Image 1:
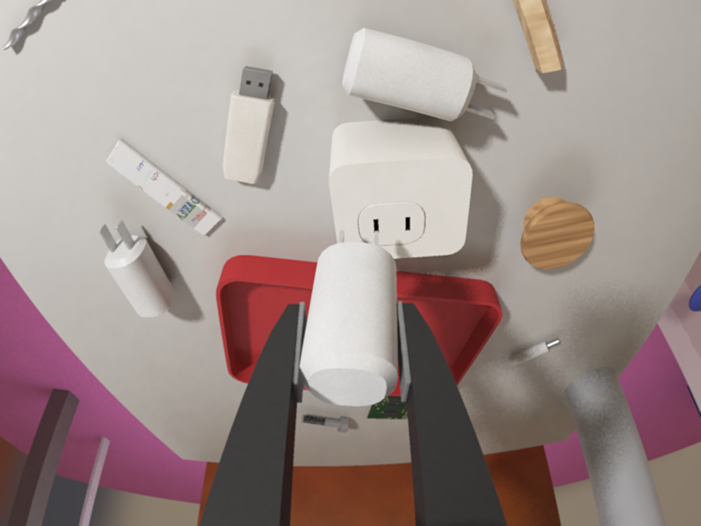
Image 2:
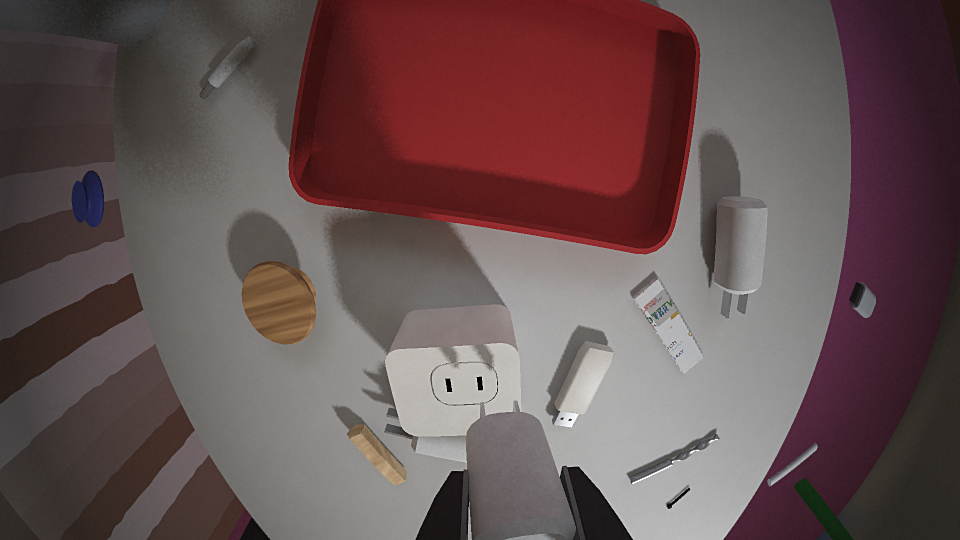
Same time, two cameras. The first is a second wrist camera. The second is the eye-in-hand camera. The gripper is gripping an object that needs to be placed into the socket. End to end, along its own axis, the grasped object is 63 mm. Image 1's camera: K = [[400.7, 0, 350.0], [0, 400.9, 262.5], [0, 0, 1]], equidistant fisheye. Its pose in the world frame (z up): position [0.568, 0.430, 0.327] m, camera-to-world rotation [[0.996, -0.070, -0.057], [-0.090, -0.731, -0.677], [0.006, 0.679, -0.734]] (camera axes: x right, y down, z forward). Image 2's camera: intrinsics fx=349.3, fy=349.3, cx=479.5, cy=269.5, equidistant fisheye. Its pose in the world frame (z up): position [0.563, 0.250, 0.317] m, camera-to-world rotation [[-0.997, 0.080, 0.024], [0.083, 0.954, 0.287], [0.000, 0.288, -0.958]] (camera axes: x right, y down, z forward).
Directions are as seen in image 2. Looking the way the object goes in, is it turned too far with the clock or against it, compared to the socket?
With it

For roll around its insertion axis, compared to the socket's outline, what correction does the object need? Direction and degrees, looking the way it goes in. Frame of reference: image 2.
Counterclockwise 5°

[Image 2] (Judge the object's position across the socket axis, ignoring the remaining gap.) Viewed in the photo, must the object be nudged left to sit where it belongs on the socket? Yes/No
Yes

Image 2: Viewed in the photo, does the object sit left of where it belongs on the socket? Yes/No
No

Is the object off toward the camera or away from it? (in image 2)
away

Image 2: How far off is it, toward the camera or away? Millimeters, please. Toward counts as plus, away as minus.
-3.1 mm

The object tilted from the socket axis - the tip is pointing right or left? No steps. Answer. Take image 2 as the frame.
Left
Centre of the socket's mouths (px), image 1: [392, 224]
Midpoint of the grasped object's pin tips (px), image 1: [359, 236]
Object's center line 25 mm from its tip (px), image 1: [355, 285]
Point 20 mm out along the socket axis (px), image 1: [396, 258]
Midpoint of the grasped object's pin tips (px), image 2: [498, 407]
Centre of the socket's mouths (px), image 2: [464, 384]
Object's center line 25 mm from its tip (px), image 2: [507, 453]
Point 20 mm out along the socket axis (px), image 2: [462, 416]
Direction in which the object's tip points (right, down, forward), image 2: [-0.07, -0.28, 0.96]
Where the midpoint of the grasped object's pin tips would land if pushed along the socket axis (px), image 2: [497, 390]
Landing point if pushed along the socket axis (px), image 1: [358, 218]

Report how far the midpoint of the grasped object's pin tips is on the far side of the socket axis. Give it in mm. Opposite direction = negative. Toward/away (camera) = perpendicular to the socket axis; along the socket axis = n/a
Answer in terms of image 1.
-4.4
